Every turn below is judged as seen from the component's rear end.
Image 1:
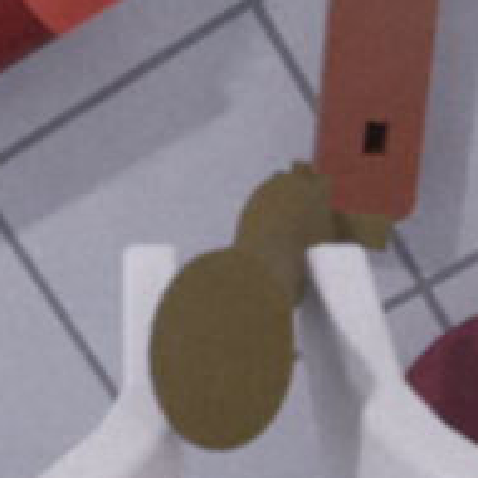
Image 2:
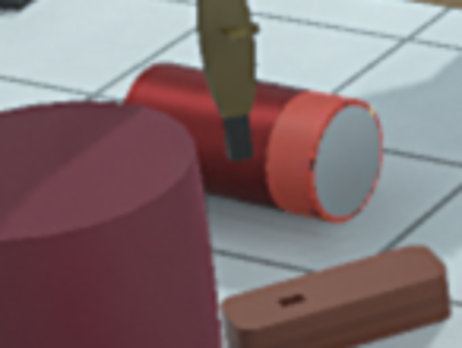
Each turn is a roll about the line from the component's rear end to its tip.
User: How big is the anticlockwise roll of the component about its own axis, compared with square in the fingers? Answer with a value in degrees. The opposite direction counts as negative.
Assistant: -4.5
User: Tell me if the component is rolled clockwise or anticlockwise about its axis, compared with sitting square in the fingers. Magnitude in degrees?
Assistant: clockwise, 4.5 degrees
